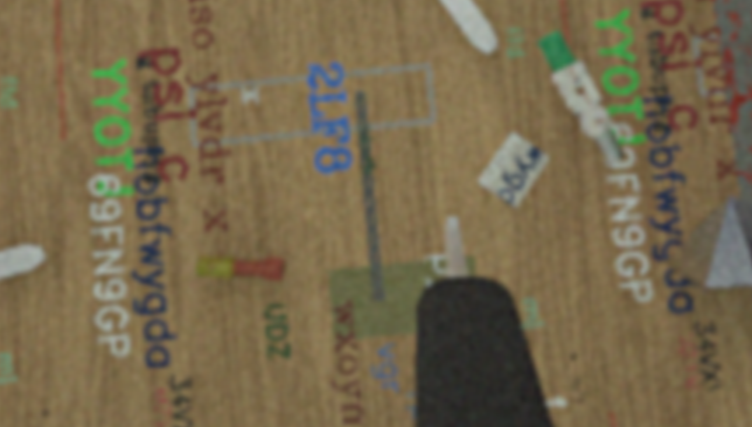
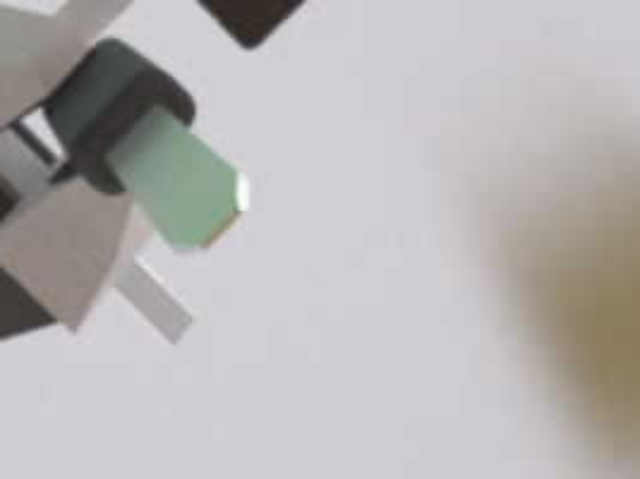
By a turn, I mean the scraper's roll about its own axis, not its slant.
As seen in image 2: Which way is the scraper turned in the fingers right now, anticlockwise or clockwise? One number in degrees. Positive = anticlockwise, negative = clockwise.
2
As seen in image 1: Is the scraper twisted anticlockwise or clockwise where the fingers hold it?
Clockwise
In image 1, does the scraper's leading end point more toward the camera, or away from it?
Away
